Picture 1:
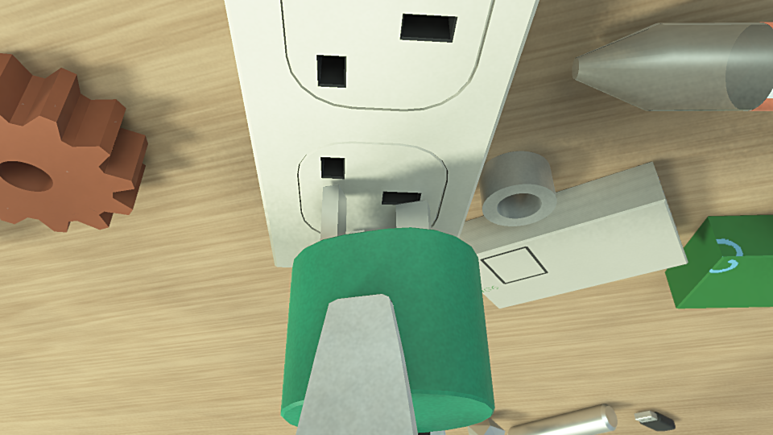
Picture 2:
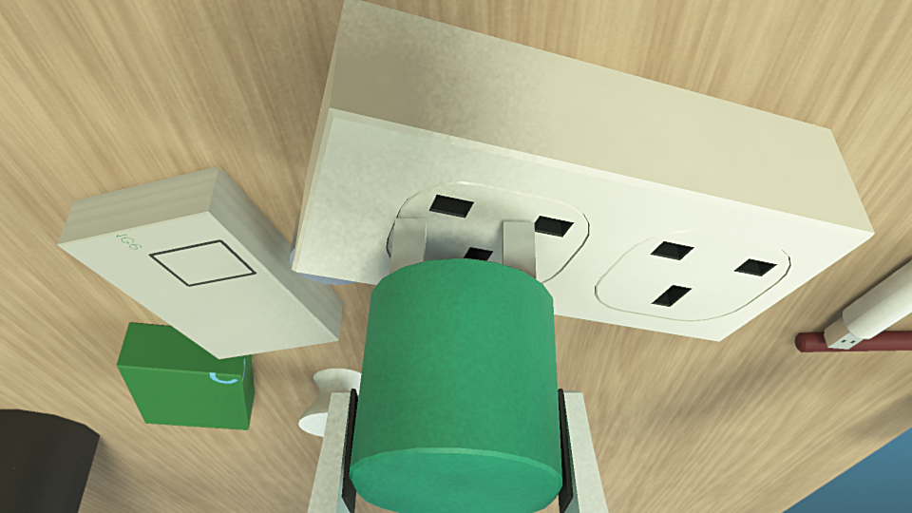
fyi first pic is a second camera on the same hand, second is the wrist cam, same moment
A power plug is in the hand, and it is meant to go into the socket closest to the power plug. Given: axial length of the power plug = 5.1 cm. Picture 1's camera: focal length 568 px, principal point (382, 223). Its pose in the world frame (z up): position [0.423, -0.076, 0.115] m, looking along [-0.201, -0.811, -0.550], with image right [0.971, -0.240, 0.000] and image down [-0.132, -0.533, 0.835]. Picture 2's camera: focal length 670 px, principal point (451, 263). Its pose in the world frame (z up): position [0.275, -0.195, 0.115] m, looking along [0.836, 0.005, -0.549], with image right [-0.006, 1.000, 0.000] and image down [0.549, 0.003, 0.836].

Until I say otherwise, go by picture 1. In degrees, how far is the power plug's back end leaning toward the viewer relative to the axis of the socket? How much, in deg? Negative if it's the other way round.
-2.2
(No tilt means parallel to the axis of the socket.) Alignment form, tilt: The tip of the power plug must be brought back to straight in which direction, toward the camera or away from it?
The tip must be brought back 2.2° away from the camera.
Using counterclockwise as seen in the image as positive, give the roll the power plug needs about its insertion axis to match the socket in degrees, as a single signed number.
-18.0
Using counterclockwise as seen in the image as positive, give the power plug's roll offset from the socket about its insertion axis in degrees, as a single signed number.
18.0
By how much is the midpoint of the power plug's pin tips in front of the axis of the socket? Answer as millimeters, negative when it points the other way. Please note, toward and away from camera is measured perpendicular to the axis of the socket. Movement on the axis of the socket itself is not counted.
-4.1
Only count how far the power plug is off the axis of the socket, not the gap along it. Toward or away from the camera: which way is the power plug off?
Away from the camera
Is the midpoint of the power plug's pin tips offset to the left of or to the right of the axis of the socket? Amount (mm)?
Right, 3.2 mm
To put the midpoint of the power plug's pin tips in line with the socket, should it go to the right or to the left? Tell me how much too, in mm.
Left, 3.2 mm
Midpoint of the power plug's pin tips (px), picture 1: (384, 209)
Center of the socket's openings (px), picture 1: (371, 197)
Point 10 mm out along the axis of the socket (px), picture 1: (370, 231)
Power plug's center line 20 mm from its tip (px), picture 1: (385, 280)
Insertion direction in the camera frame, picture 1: [0.00, -0.84, 0.55]
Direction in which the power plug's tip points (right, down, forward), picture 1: [-0.01, -0.86, 0.52]
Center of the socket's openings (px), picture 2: (486, 242)
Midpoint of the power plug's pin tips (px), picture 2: (463, 250)
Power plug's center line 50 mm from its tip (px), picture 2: (455, 482)
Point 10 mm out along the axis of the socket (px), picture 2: (487, 281)
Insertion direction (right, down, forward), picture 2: [0.00, -0.84, 0.55]
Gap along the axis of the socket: 0.7 mm
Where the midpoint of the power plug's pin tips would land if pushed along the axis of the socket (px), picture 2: (463, 247)
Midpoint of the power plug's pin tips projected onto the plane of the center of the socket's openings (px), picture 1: (384, 207)
